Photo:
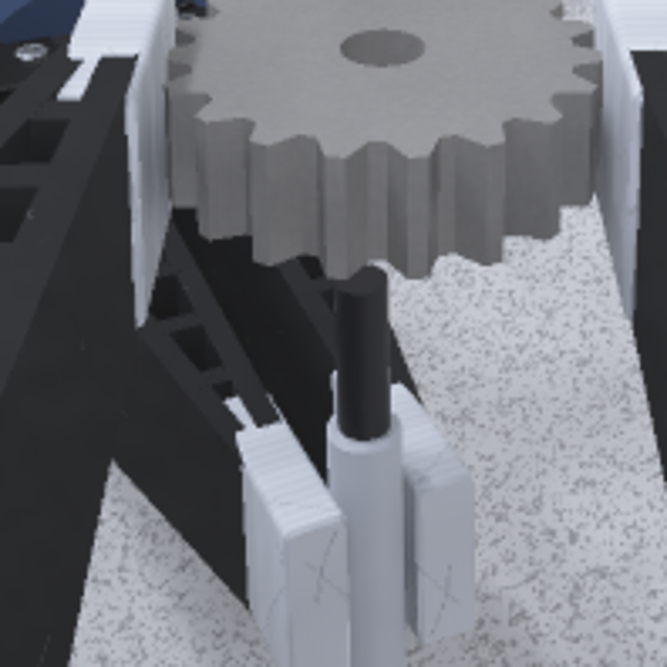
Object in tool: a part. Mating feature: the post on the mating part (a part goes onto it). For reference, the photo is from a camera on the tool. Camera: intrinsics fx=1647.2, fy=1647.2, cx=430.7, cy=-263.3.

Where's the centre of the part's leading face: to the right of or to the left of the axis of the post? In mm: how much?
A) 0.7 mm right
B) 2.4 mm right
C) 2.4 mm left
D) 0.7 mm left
B

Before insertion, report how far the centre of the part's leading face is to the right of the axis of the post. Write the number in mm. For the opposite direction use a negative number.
2.4

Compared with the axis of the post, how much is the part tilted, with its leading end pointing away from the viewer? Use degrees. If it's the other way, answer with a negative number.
1

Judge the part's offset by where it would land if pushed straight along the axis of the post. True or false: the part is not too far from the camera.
True

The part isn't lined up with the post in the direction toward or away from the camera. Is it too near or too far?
Too near
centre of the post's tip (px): (360, 279)
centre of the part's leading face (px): (383, 156)
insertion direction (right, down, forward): [0.01, 0.97, 0.25]
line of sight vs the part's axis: 61°
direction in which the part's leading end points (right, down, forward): [-0.01, 0.97, 0.25]
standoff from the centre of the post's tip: 25.0 mm
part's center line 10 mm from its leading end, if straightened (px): (381, 52)
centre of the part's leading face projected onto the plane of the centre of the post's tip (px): (387, 400)
